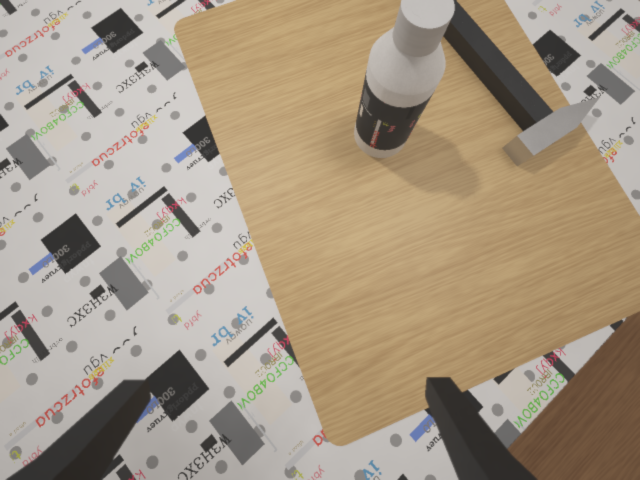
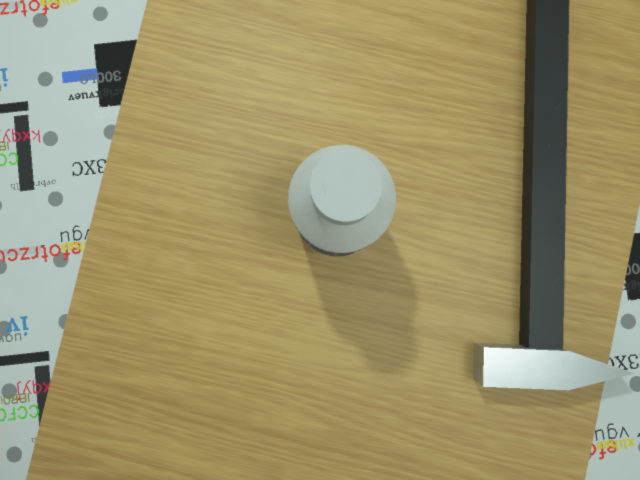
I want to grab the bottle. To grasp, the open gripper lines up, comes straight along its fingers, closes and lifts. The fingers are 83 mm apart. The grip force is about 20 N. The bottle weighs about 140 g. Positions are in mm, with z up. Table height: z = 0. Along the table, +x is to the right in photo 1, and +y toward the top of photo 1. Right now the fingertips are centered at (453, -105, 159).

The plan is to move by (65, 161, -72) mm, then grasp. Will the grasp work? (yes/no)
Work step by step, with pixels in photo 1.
Open fingertips: (341, 82) and (472, 81)
Their height above the table: 87 mm
Way in: clear.
The fingers overlap it by 11 mm from their tips.
They meet a corner or a slope.
That's too steep for friction to hold.
Answer: no
